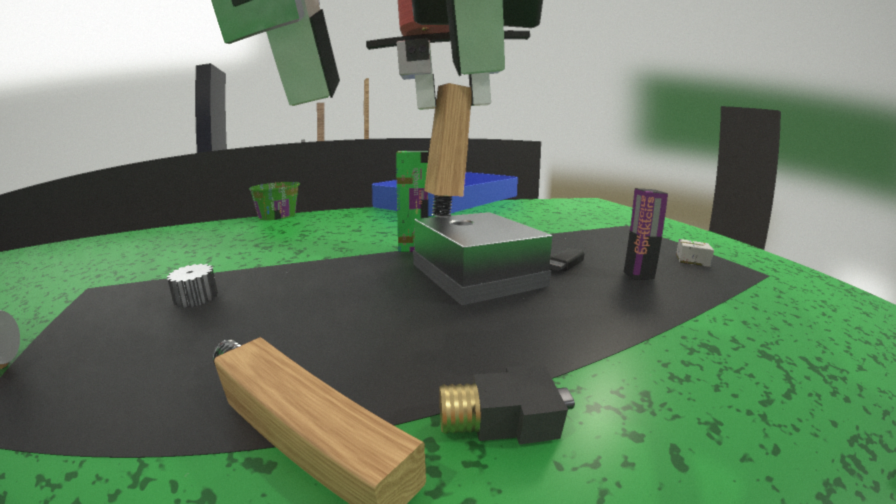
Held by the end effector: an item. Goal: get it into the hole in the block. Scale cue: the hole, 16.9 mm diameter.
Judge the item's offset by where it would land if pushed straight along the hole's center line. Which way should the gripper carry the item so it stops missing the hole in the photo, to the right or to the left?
It should carry it to the right.
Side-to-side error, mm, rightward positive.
-16.1 mm
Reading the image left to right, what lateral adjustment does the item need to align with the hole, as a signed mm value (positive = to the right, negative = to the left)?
+16.1 mm
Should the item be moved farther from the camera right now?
No
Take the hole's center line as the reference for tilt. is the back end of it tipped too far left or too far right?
right
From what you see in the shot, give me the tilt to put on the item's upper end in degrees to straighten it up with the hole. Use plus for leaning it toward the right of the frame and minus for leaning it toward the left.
-5°
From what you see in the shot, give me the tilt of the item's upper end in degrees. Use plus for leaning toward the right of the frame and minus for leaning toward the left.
5°
